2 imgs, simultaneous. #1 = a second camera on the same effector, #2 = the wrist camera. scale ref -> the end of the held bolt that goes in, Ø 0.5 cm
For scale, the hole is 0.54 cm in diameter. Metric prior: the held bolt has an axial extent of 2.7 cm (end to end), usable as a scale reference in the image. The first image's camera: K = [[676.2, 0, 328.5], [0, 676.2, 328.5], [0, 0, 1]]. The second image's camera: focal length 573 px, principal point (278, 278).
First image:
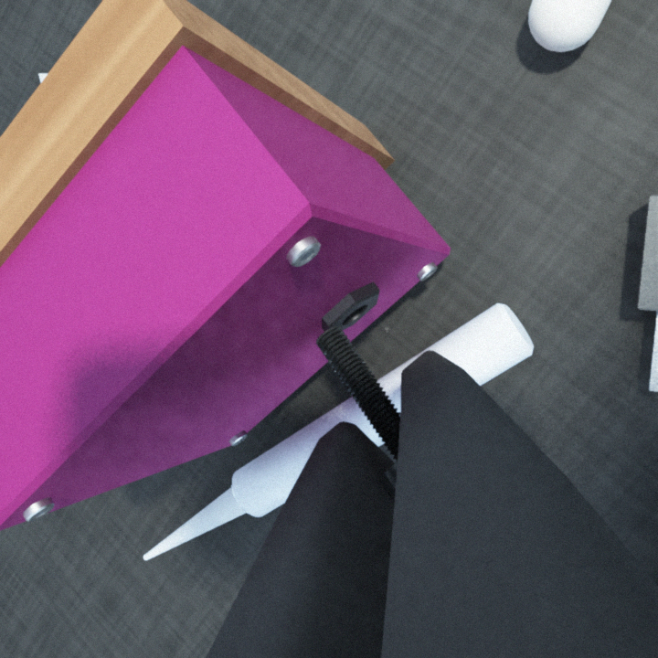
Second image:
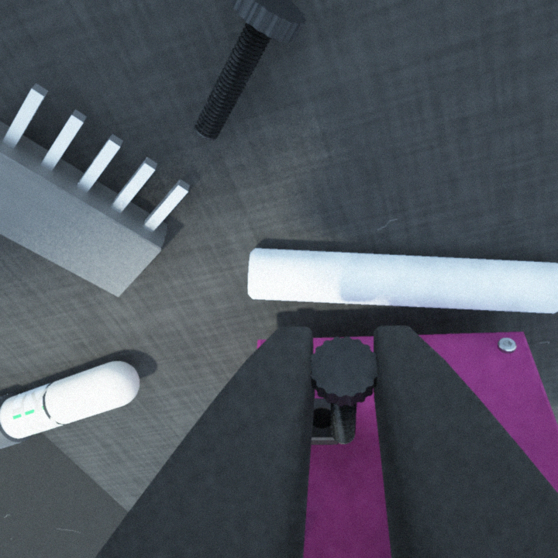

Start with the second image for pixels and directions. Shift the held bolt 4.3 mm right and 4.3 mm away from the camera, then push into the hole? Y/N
No. That move goes the wrong way. Swing the held bolt's back end 8 deg away from the camera, pivoting on its tip. Shift the held bolt 4.3 mm left and 4.3 mm away from the camera. Then push it straight in.
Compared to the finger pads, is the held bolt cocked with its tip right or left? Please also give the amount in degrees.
left, 1 deg
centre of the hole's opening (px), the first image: (354, 315)
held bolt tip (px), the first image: (328, 334)
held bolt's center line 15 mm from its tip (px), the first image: (379, 410)
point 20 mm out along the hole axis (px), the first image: (430, 411)
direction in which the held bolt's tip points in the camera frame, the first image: [-0.53, -0.78, 0.34]
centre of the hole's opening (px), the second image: (322, 417)
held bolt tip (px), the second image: (343, 433)
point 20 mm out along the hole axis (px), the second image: (318, 358)
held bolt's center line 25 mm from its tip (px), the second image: (343, 372)
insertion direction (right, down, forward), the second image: [0.09, 0.73, 0.68]
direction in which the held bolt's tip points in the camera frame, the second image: [0.08, 0.63, 0.77]
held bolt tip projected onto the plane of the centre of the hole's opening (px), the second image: (343, 434)
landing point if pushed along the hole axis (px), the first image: (326, 332)
